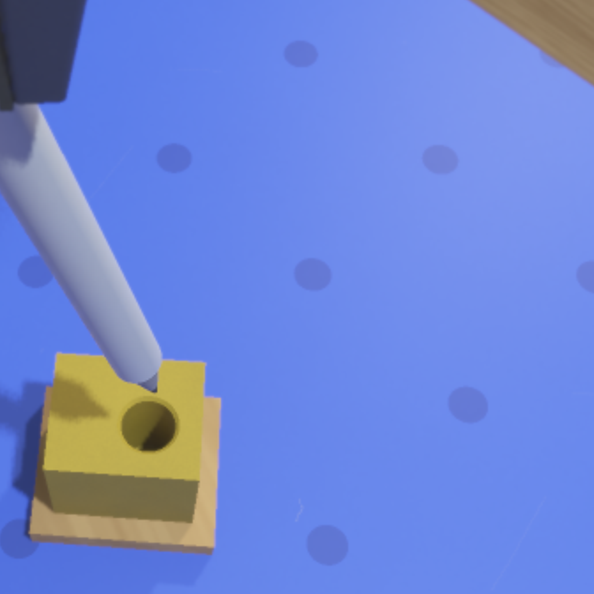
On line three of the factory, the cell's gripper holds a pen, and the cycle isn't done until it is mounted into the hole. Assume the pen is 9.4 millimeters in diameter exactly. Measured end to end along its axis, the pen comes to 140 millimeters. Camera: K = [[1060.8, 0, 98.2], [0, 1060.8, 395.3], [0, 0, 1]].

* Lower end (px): (154, 391)
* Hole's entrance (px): (148, 424)
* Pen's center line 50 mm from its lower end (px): (92, 281)
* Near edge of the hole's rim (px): (147, 450)
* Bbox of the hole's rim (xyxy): [120, 399, 175, 450]
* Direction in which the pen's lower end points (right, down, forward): [0.24, 0.34, 0.91]
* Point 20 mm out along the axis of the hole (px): (149, 390)
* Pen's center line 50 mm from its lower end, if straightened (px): (159, 264)
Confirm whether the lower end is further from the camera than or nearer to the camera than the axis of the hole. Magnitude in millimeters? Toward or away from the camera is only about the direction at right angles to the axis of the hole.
Nearer, 6.6 mm
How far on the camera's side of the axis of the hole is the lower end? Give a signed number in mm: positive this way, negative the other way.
+6.6
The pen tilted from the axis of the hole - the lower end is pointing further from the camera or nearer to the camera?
Further
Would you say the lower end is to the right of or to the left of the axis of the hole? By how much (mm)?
Right, 1.2 mm
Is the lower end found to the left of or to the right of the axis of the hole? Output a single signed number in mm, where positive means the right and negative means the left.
+1.2
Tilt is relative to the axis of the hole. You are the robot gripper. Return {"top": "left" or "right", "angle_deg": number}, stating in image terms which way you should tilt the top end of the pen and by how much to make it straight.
{"top": "right", "angle_deg": 12}
